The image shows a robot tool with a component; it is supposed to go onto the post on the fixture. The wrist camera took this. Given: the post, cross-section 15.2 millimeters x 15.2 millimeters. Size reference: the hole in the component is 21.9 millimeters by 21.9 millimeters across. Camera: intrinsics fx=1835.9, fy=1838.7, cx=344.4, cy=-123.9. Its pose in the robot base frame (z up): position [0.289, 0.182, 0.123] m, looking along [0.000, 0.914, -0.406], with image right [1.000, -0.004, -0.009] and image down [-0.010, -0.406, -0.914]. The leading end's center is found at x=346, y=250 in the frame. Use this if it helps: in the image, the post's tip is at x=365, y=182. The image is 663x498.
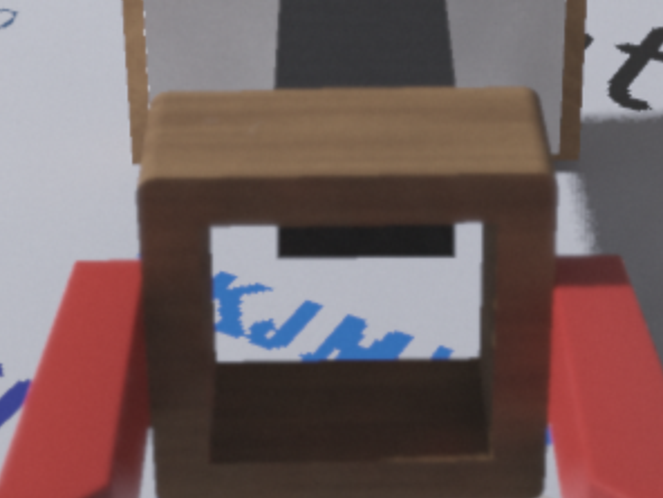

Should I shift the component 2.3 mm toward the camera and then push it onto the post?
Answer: Yes. It's already straight, so go ahead.
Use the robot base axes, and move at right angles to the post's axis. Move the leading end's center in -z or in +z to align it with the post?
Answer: +z
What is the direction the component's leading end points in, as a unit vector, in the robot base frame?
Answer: [-0.01, 1.00, 0.00]
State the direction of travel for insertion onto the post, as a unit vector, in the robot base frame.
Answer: [0.00, 1.00, 0.00]
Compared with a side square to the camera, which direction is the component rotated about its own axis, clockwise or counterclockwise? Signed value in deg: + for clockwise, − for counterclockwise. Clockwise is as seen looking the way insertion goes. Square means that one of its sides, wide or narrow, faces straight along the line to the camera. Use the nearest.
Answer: 1
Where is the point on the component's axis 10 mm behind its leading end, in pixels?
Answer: x=348, y=327
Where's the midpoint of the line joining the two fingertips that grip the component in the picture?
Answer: x=348, y=325
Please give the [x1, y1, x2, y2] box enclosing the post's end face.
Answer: [272, 103, 458, 259]
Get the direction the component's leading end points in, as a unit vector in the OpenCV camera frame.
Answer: [-0.01, -0.41, 0.91]
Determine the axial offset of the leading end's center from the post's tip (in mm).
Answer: 6.2 mm
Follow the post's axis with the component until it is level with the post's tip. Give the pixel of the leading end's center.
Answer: x=346, y=206
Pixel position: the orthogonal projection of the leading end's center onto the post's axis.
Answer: x=367, y=225
